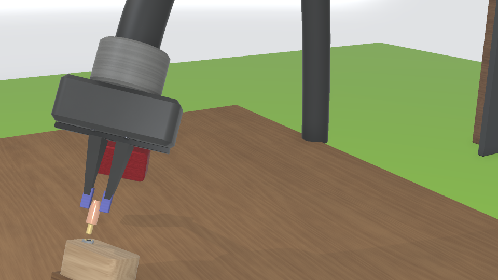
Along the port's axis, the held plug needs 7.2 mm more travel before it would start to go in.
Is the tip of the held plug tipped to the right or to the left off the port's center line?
Left
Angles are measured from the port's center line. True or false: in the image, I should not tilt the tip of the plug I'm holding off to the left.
True
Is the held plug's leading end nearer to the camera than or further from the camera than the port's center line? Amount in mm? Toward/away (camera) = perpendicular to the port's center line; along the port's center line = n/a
Hard to tell from this view: somewhere between 18.0 mm nearer and 1.0 mm further. I'd look again from closer, or from another side.
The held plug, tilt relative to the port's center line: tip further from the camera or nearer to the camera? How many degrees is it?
Can't tell exactly from this view: somewhere between 15° nearer and 16° further. A closer look or another angle would help.
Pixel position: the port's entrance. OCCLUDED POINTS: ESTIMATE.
(88,240)
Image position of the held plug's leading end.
(88,234)
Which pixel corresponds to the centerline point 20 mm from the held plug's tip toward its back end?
(93,214)
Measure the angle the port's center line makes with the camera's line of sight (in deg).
77
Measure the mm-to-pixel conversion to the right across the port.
1.0
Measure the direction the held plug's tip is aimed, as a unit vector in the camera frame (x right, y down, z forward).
[-0.23, 0.97, -0.11]
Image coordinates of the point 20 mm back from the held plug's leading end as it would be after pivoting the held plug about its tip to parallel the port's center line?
(91,214)
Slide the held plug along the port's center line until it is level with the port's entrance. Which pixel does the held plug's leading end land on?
(87,241)
